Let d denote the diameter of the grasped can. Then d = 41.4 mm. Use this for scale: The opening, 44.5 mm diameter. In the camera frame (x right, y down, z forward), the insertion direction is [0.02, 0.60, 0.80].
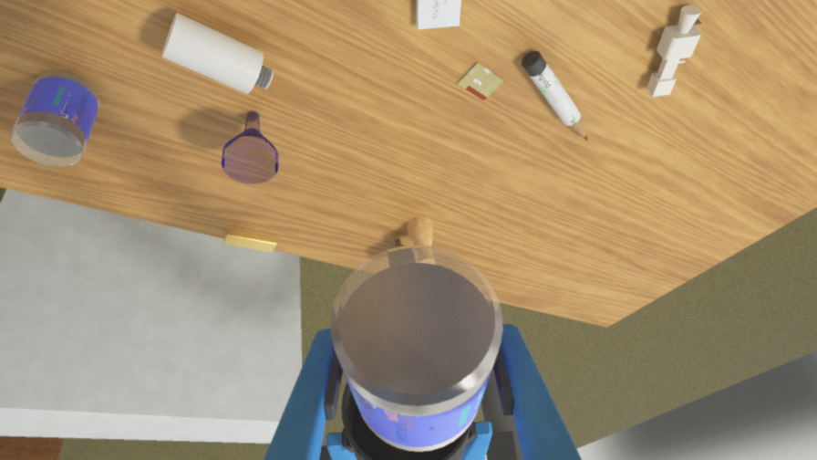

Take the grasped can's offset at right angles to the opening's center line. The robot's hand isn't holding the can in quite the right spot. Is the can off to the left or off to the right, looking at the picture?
It's off to the right.
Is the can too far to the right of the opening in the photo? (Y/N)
Y
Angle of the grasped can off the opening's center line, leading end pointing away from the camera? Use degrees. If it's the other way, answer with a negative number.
3
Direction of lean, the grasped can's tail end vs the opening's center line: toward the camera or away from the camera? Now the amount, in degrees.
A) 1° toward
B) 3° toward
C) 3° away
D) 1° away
B
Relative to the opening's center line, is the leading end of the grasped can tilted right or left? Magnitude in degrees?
right, 1°
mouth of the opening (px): (407, 403)
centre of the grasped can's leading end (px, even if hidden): (418, 385)
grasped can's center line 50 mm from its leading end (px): (416, 326)
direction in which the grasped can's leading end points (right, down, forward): [0.02, 0.55, 0.84]
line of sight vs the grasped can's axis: 16°
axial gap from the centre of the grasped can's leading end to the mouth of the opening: 0.0165 m
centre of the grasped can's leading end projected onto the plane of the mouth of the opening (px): (418, 401)
